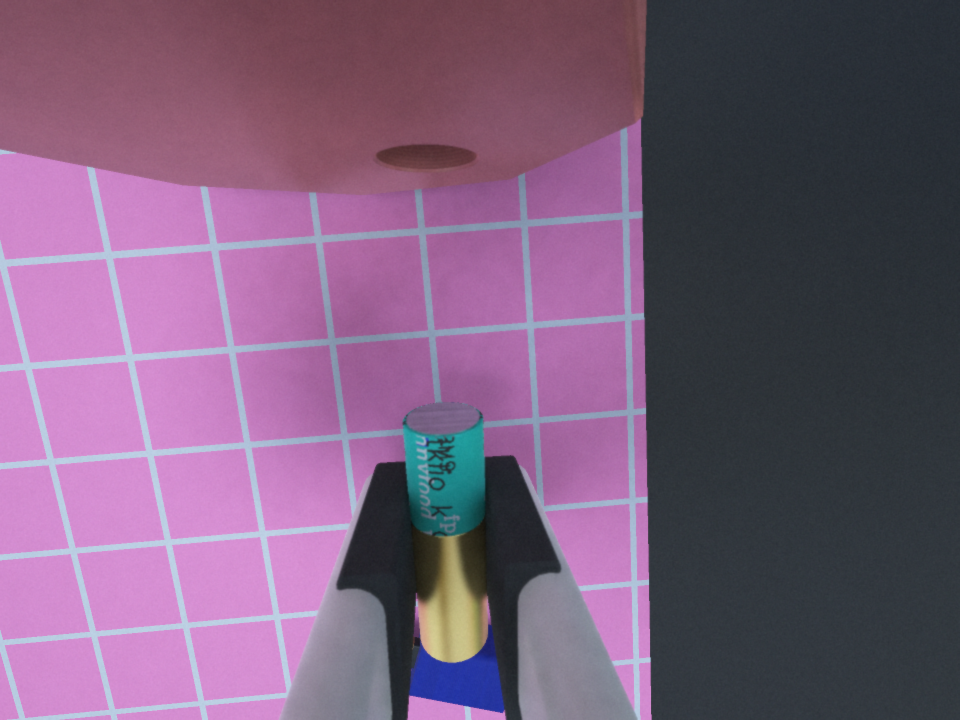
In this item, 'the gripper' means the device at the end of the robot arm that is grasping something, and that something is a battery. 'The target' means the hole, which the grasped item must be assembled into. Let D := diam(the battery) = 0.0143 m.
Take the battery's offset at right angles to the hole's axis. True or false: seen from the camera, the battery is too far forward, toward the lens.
True
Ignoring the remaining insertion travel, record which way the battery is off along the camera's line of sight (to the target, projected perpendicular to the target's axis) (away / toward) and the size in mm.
Toward, 2 mm
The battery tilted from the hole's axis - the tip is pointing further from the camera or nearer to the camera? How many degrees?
9 degrees nearer
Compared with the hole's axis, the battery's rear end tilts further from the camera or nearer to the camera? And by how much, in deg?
9 degrees further
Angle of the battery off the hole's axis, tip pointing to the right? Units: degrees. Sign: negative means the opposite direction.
-1
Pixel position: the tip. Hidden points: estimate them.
(443, 416)
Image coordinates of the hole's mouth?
(427, 160)
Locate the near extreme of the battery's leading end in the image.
(444, 436)
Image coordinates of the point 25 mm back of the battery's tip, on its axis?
(449, 533)
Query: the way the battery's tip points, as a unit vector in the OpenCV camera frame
[-0.02, -0.95, -0.31]
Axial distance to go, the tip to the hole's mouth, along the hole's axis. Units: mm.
43 mm
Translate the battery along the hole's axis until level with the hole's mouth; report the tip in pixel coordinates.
(432, 157)
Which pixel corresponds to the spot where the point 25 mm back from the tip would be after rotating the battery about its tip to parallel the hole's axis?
(448, 546)
